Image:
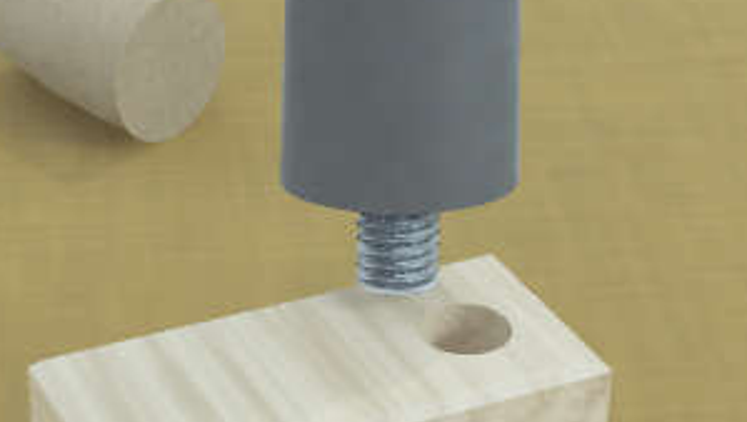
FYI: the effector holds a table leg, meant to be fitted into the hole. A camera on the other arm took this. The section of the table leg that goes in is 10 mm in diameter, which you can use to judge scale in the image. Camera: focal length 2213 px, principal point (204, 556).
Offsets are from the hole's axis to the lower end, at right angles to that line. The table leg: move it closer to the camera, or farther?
Closer
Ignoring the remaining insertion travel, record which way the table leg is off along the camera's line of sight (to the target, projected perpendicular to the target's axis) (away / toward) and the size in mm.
Away, 5.5 mm
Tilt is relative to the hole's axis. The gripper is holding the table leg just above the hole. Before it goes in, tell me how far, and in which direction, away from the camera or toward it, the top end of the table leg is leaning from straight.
12.4 degrees, away from the camera
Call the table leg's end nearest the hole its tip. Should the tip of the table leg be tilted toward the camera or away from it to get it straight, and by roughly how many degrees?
Away from the camera, 12.4°
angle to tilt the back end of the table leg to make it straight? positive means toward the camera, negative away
+12.4°
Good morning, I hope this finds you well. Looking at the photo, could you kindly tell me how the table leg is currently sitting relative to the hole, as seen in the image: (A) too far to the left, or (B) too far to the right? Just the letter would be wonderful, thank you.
A
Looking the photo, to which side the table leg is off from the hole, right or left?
Left
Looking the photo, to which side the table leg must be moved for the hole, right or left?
Right
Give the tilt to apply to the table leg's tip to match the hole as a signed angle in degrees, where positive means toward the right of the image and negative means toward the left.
-2.7°
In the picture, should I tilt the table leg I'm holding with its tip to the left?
Yes
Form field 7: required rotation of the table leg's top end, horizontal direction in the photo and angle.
Right, 2.7°
